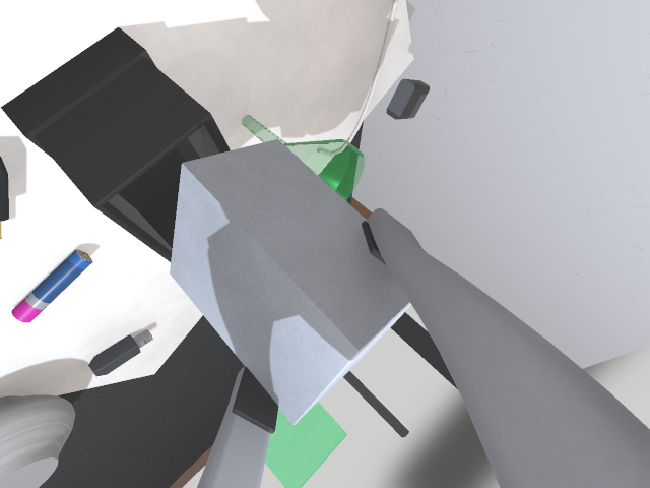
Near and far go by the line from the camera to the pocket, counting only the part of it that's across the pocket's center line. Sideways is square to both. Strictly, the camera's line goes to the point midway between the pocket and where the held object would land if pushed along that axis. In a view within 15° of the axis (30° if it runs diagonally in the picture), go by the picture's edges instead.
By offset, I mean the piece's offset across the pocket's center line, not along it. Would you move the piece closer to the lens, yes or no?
No
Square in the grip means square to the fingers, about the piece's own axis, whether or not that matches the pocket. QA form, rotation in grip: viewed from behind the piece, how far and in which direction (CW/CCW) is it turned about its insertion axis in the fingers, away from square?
28° CCW
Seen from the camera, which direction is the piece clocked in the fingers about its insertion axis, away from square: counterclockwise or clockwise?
counterclockwise
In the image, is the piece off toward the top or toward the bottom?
Top
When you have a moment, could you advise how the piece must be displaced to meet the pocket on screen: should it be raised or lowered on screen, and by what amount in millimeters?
Lowered, 6.3 mm
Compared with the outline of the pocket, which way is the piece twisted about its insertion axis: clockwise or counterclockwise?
It's twisted clockwise.
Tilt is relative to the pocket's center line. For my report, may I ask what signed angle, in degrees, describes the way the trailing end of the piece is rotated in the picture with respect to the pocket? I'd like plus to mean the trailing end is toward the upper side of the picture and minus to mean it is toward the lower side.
-2°
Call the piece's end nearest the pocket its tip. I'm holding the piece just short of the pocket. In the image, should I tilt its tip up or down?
Down
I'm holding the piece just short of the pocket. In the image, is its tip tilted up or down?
Up
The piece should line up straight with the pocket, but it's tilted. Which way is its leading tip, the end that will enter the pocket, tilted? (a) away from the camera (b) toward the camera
b
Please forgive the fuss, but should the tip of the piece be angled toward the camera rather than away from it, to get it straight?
No
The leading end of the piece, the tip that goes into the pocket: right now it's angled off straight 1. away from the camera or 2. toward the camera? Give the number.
2
